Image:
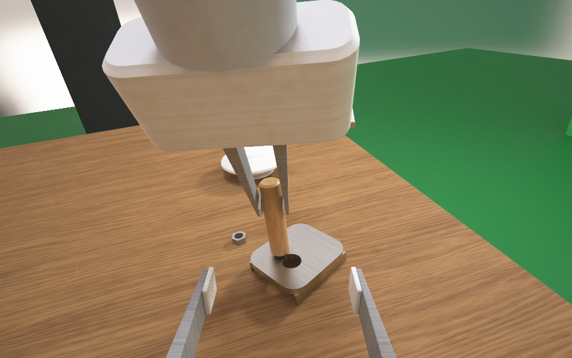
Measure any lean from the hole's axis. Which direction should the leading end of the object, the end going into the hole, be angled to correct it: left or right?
left

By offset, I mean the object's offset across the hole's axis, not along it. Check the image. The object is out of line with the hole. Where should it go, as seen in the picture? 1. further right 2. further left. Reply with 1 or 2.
1

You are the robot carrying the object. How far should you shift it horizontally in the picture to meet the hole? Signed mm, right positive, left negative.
+10.1 mm

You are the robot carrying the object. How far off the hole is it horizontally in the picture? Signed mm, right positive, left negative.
-10.1 mm

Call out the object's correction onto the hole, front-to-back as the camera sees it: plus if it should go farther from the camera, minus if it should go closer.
-12.6 mm

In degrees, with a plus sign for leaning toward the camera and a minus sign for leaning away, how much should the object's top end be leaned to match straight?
+3°

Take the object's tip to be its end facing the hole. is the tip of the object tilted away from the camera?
no
